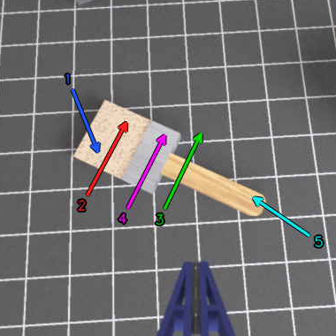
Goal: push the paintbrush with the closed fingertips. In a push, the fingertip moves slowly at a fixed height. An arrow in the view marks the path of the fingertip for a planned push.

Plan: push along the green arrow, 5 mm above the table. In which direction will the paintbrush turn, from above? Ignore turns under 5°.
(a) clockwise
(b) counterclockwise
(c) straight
b
